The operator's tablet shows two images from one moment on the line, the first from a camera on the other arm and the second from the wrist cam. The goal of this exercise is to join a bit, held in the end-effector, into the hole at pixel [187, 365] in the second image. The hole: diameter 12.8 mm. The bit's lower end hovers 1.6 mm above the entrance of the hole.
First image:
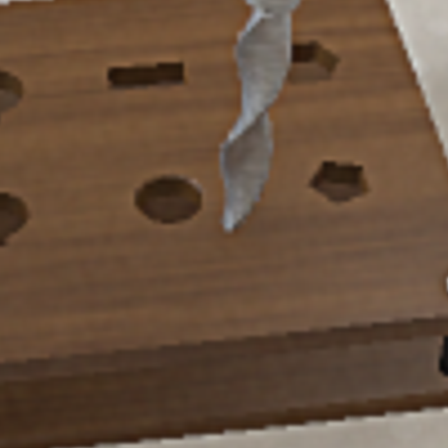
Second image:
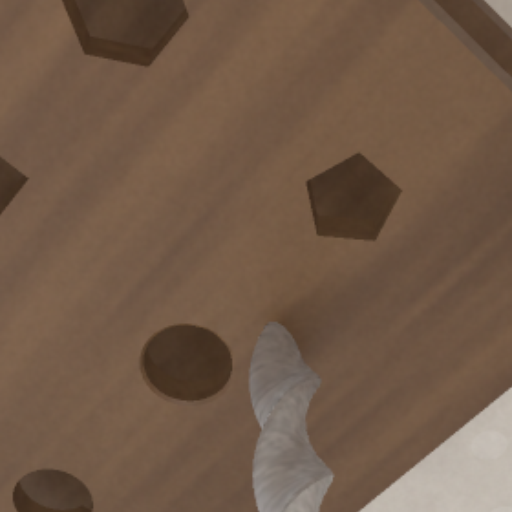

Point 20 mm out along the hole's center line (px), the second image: [177, 450]
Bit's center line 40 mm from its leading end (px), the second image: [295, 505]
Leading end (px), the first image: [235, 214]
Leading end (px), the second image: [282, 351]
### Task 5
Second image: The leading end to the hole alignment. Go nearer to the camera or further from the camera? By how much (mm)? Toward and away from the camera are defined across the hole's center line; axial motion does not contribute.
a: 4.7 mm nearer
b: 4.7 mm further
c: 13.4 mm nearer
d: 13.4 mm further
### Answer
b
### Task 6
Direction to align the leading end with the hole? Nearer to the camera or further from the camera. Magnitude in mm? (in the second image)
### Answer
Further, 4.7 mm
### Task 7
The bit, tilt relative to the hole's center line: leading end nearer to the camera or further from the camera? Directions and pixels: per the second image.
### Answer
Further
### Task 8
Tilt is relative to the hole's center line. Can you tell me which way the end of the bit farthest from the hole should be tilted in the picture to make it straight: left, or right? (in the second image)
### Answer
Left
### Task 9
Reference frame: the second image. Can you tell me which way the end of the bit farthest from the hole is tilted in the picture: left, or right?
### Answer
Right
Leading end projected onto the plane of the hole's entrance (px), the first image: [235, 220]
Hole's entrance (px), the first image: [169, 198]
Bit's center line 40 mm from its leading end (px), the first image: [264, 43]
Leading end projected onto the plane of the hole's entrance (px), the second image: [283, 345]
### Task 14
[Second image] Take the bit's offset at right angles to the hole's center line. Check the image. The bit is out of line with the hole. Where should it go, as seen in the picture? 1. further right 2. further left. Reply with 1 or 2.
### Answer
2
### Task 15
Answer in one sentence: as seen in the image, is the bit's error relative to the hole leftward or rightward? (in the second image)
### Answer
Its error is rightward.
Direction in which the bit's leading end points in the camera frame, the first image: [-0.04, 0.71, 0.71]
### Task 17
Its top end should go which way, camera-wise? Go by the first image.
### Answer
Toward the camera.
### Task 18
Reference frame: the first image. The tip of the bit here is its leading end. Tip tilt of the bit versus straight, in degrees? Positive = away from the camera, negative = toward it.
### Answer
-3°
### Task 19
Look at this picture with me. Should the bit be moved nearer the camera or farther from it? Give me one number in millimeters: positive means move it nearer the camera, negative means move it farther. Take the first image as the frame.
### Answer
-6.2 mm
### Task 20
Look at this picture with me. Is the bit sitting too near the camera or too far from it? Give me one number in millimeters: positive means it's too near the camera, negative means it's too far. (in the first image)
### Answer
+6.2 mm
